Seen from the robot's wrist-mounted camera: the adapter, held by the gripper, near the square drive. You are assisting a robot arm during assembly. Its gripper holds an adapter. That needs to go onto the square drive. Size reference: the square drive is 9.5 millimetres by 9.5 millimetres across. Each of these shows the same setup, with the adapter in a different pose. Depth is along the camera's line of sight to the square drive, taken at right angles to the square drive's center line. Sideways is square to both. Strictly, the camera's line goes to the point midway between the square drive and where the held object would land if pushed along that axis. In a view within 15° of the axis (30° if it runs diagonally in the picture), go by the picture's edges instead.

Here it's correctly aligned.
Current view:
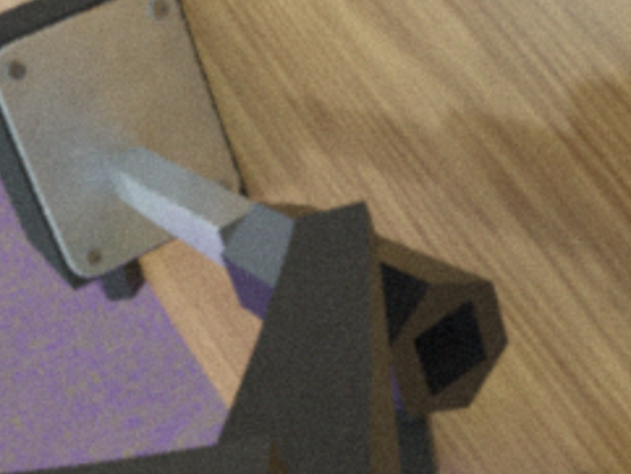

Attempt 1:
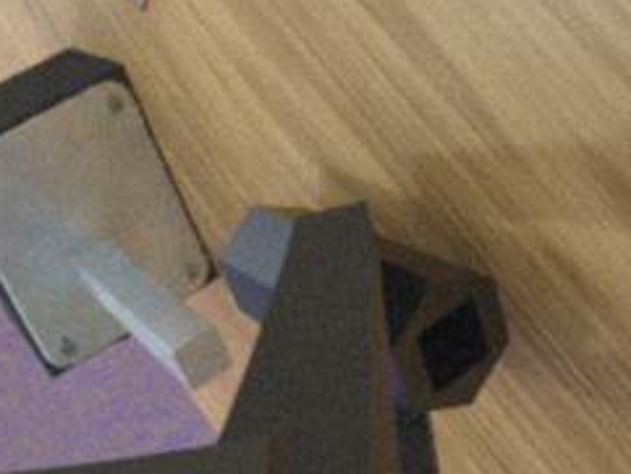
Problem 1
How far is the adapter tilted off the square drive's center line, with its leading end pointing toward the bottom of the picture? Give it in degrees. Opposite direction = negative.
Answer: 2

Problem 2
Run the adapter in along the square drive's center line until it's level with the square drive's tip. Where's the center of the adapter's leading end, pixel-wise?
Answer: (239, 239)

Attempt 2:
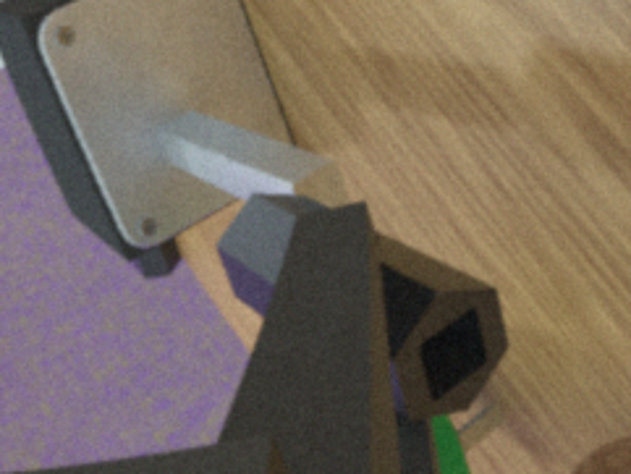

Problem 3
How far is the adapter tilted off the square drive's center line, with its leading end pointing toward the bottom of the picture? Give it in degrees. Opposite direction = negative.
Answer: -2

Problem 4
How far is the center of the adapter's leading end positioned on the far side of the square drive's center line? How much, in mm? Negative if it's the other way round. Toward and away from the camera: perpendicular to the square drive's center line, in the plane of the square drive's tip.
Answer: -6.0

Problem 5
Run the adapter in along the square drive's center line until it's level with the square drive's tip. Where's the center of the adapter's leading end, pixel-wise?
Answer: (266, 243)
